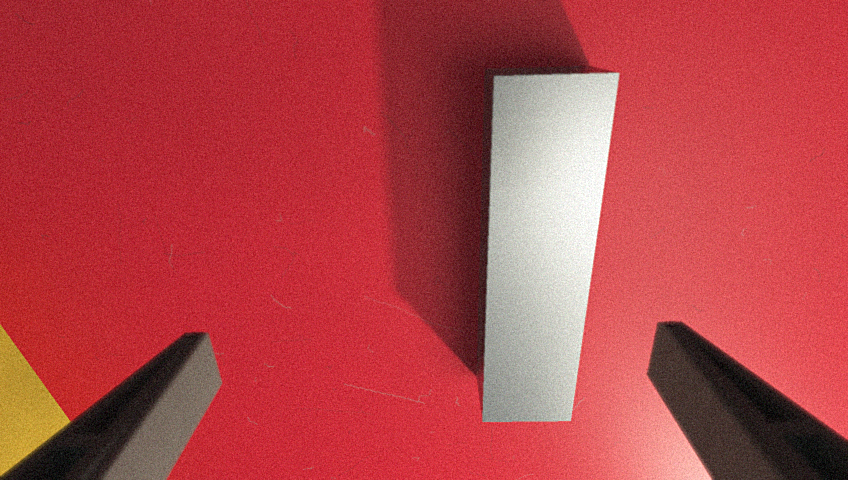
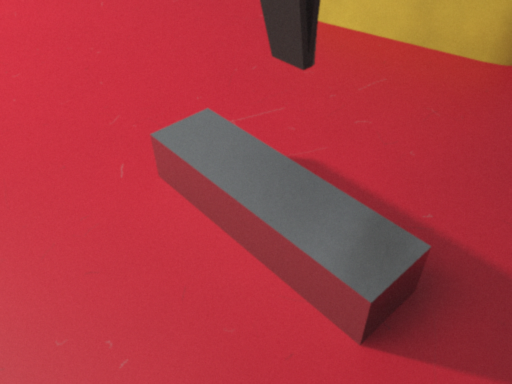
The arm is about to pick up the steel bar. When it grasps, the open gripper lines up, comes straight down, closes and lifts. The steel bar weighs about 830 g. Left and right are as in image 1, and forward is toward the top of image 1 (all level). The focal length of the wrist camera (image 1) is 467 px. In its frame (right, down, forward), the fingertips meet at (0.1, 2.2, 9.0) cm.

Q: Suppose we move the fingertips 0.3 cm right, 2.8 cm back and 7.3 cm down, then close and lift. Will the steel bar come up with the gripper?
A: No
